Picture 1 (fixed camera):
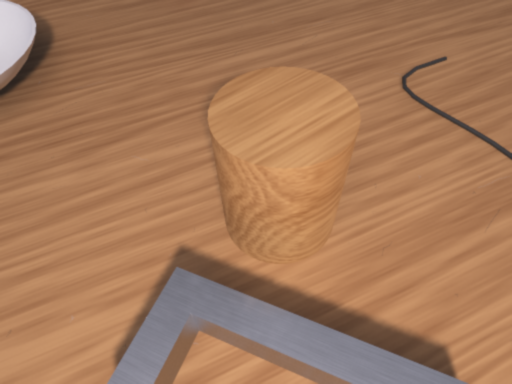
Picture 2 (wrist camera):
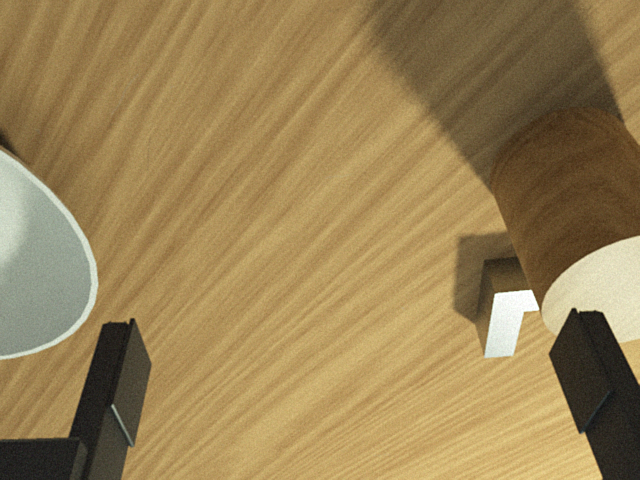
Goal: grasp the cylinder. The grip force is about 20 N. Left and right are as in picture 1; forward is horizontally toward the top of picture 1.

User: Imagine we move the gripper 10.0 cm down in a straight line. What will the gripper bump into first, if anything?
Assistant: Nothing
